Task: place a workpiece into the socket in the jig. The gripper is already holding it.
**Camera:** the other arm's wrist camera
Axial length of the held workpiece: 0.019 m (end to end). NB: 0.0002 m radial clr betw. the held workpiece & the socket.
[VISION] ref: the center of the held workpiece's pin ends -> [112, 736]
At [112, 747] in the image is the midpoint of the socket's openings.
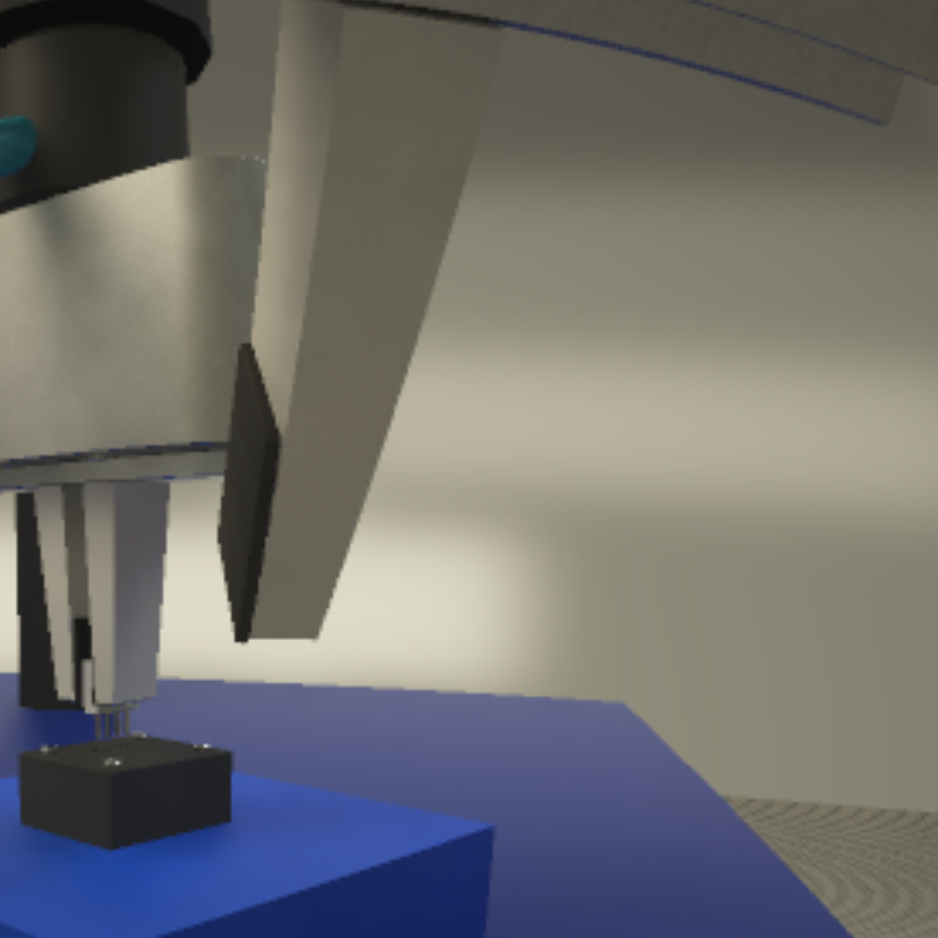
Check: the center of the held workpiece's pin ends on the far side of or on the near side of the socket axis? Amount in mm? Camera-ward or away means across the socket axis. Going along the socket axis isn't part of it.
Hard to tell from this view: somewhere between 10 mm to the near side and 10 mm to the far side. A closer look or another angle would help.
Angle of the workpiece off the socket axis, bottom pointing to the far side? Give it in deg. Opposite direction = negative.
-2
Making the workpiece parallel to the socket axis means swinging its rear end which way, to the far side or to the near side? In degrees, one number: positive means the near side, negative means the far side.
2
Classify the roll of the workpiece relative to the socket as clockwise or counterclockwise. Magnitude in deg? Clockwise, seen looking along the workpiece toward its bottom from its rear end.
Hard to tell from this view: somewhere between 16° clockwise and 18° counterclockwise. A closer look or another angle would help.
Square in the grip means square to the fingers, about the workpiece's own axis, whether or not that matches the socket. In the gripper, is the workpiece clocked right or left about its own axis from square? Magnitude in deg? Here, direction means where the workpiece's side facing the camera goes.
Unclear from this view: probably between 9° left and 25° right. I'd look again from closer, or from another side.
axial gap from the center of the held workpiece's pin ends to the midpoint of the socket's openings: 3 mm
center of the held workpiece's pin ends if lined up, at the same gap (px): [112, 736]
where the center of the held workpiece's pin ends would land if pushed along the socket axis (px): [112, 747]
